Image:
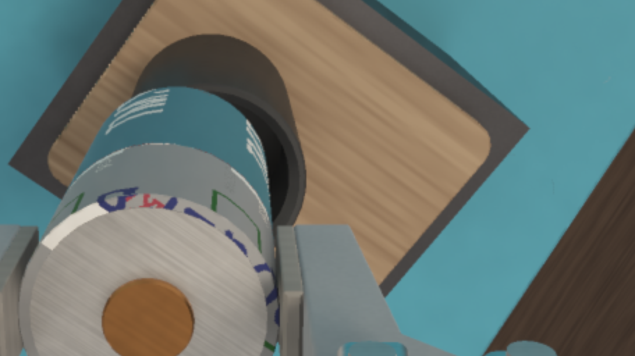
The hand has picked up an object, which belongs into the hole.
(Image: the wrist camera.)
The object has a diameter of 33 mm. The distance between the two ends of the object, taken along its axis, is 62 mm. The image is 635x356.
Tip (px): (177, 173)
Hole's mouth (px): (206, 181)
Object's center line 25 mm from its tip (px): (168, 219)
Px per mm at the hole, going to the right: 5.0
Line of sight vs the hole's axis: 19.0 degrees
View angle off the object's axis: 17.8 degrees
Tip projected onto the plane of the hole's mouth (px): (181, 150)
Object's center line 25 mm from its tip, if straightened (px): (170, 222)

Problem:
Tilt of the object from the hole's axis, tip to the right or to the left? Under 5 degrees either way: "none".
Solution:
none

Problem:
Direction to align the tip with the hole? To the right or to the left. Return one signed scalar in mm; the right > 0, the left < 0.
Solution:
5.7

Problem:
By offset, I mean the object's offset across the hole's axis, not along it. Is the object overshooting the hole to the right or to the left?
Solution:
left

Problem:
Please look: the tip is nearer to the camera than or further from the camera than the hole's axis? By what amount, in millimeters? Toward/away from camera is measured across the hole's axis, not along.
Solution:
6.0 mm nearer

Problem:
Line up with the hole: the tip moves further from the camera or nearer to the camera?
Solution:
Further
